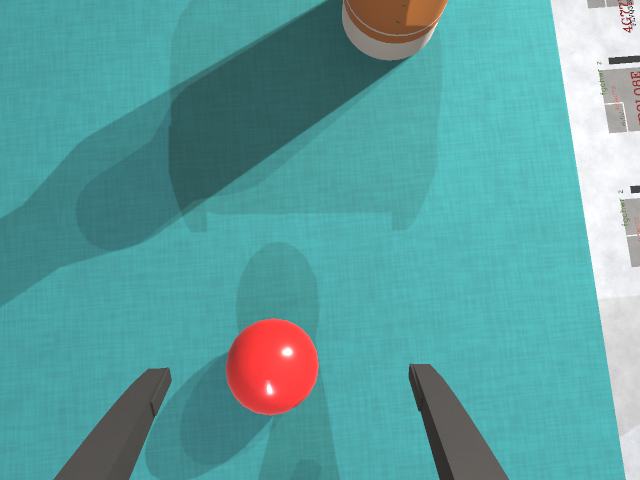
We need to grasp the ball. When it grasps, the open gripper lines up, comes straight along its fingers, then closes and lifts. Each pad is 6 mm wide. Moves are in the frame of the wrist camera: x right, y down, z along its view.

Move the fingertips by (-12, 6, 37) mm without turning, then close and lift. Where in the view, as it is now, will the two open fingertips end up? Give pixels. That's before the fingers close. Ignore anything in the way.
(173, 360) and (363, 357)

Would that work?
Yes

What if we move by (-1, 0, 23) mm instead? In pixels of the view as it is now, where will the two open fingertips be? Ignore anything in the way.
(188, 355) and (394, 352)

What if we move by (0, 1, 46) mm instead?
(206, 343) and (387, 341)

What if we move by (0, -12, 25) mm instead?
(192, 325) and (395, 322)

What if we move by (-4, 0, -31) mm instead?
(116, 409) and (418, 404)

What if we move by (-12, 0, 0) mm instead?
(137, 373) and (375, 369)
